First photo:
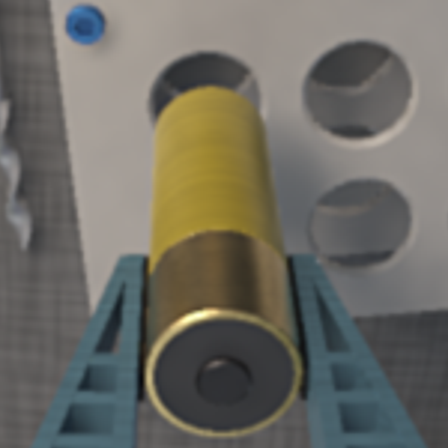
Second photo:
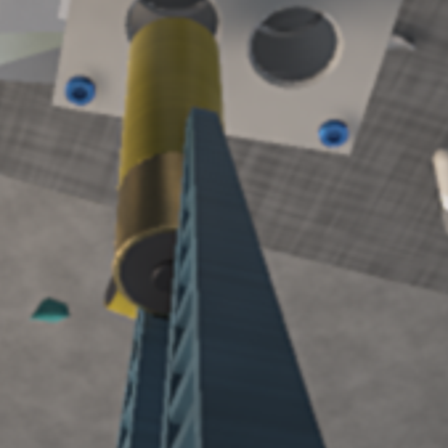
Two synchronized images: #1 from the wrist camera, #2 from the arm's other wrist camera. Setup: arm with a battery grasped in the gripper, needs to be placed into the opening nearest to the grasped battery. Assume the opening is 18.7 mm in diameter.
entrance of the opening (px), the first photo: (207,106)
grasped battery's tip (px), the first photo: (210,138)
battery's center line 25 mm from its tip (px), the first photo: (214,212)
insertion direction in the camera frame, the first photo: [0.00, -0.39, 0.92]
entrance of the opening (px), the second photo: (174,26)
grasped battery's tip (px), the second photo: (174,56)
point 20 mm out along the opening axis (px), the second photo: (173,75)
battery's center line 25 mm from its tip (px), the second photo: (173,126)
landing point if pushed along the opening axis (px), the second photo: (174,25)
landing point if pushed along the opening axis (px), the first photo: (209,106)
